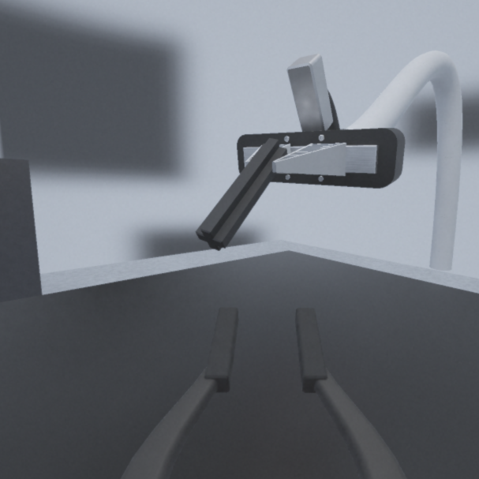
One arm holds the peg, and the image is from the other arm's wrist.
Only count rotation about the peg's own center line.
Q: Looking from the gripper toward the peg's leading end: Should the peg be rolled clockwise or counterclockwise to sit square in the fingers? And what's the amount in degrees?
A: clockwise, 13 deg
